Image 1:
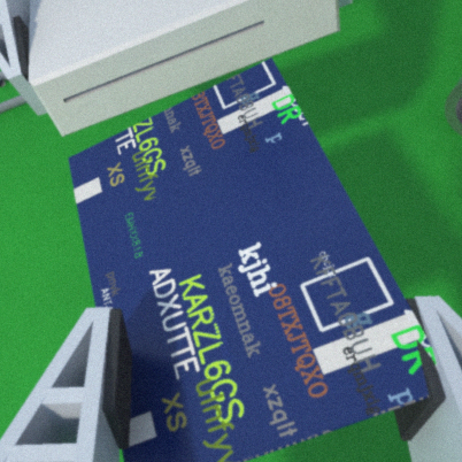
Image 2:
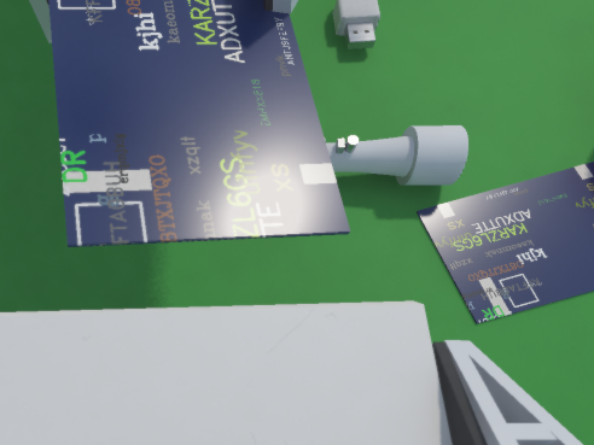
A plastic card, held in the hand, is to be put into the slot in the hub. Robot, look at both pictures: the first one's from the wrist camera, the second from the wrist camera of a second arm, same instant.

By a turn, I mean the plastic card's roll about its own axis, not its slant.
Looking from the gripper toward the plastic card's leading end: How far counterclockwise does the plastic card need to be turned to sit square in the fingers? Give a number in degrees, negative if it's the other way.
-18
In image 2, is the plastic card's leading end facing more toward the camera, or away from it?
toward
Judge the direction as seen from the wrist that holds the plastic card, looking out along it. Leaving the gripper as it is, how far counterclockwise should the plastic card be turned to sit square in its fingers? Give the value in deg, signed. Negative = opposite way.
-18
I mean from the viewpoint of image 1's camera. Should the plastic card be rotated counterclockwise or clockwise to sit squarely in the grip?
clockwise
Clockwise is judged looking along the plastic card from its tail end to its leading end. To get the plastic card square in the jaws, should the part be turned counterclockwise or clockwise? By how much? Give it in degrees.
clockwise, 18°
